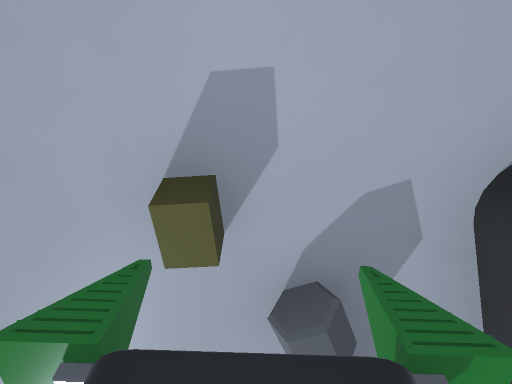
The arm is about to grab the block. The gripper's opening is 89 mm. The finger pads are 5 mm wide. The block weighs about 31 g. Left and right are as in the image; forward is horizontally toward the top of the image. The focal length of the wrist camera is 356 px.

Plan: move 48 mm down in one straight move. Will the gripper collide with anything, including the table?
Yes.

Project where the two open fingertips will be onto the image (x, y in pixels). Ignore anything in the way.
(175, 206) and (338, 210)

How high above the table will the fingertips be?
10 mm

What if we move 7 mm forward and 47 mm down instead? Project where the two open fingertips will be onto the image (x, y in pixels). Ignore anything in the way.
(173, 196) and (340, 201)

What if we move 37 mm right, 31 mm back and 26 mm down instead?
(242, 278) and (409, 283)
